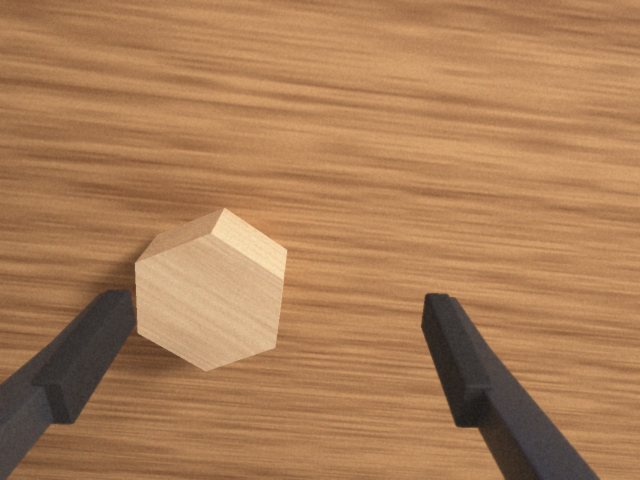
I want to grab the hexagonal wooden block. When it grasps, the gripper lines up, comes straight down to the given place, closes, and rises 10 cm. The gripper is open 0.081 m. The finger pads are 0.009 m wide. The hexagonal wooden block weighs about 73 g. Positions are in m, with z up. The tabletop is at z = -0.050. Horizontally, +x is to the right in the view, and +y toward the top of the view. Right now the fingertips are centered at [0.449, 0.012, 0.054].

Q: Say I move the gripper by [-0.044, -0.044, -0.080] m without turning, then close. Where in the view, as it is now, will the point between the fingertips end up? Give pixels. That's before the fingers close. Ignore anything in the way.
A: [204, 294]

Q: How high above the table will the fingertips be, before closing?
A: 0.025 m

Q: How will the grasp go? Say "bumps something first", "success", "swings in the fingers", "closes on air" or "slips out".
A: success

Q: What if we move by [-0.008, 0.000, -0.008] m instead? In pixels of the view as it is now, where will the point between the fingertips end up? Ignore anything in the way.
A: [253, 294]

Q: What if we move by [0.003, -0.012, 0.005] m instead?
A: [288, 353]

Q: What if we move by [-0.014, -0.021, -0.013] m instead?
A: [241, 340]

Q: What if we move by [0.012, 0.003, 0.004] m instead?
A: [321, 307]

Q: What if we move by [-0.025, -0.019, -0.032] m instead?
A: [218, 304]

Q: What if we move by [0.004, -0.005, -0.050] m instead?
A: [300, 246]

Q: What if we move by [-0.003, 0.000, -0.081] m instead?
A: [286, 208]
